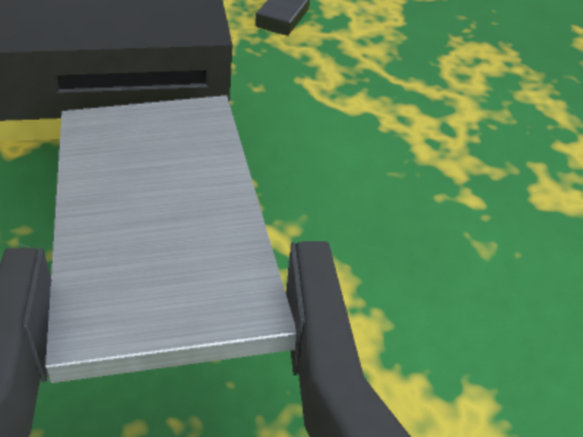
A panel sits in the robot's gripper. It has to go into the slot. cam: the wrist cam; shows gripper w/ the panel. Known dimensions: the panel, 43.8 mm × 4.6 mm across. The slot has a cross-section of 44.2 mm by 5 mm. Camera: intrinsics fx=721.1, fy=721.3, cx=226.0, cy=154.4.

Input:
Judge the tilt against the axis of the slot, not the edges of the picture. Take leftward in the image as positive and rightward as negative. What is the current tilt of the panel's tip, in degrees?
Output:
2°

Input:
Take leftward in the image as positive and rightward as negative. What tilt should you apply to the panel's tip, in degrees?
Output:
-2°

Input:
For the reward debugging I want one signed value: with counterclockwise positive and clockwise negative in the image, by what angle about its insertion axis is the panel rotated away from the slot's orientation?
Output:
3°

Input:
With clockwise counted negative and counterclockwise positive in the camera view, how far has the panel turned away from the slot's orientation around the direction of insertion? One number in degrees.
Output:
+3°

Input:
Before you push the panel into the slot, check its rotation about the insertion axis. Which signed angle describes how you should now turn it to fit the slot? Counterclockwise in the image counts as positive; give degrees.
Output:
-3°

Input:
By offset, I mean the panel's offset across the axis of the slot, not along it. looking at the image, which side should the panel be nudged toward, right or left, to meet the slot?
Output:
left

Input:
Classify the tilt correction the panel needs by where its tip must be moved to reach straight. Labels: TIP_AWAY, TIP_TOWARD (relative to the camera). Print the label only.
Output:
TIP_TOWARD

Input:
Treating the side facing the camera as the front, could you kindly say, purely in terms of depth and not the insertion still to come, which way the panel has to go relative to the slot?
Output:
Toward the back
